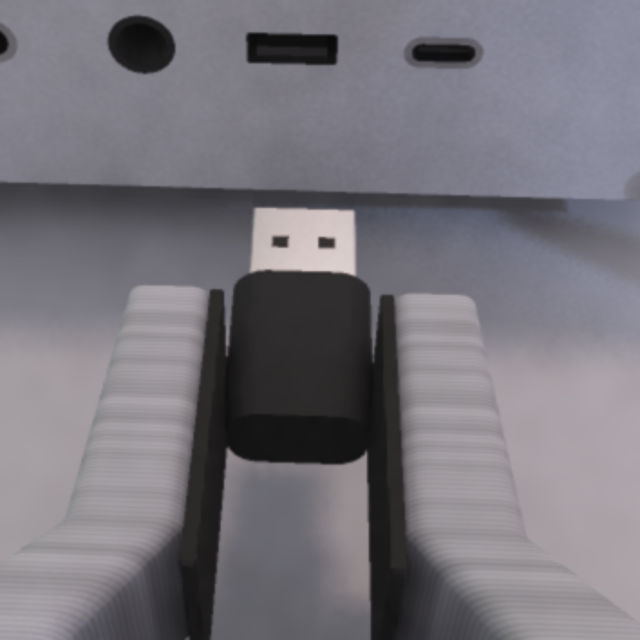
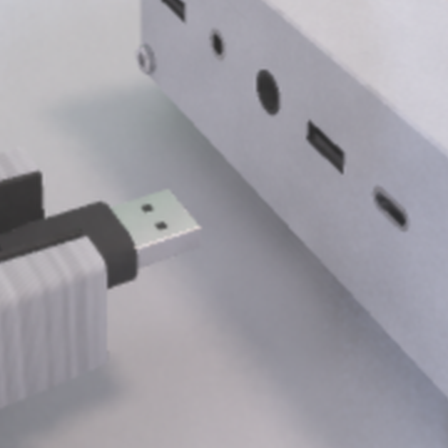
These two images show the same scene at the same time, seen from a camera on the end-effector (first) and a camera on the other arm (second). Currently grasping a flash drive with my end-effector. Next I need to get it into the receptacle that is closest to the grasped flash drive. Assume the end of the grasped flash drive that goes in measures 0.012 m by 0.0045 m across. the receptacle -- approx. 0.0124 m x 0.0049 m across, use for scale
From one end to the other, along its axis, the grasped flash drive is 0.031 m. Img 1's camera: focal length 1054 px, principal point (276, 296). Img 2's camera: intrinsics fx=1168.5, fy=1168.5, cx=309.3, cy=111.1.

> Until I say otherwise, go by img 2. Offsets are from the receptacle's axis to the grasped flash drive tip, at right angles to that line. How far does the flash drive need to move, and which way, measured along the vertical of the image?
4.7 mm toward the top
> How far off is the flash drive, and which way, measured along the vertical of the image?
4.7 mm toward the bottom
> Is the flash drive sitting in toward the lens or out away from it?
out
